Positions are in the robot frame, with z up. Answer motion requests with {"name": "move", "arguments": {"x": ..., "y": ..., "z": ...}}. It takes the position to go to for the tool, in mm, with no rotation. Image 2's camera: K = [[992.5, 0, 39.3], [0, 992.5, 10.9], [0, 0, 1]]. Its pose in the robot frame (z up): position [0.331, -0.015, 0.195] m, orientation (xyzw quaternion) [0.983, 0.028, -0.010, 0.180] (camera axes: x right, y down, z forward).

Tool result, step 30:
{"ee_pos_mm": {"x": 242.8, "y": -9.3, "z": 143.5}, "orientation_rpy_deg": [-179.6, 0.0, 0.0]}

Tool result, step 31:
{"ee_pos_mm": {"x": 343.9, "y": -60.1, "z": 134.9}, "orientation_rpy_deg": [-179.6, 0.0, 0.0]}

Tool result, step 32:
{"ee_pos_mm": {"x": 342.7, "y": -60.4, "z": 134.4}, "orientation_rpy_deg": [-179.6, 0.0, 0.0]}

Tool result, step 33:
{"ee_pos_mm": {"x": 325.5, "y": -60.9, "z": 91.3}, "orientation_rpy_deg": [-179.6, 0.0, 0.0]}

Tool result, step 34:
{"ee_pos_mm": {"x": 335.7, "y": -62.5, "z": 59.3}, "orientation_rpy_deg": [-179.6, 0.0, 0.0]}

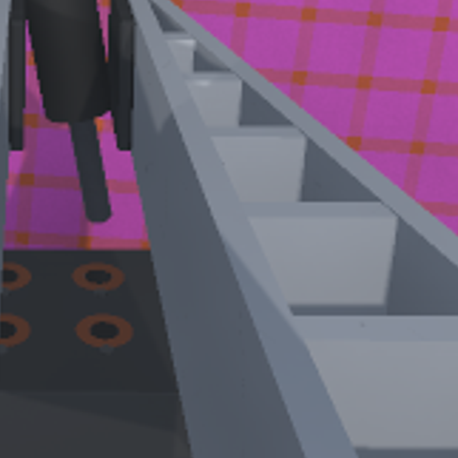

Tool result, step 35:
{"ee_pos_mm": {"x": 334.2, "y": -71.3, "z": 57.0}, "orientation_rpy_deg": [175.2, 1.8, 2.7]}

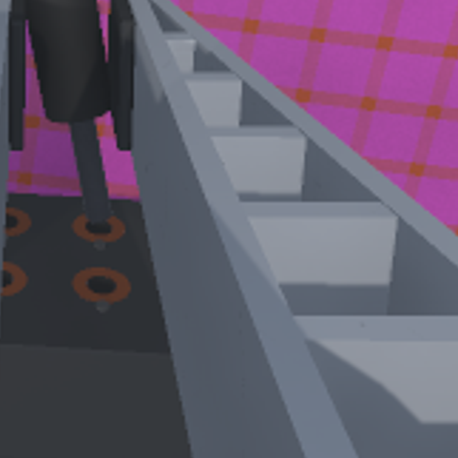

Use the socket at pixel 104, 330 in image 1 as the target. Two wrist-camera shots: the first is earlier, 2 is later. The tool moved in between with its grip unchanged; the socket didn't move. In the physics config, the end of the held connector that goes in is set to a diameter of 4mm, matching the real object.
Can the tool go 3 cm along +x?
{"name": "move", "arguments": {"x": 364.2, "y": -71.3, "z": 57.0}}
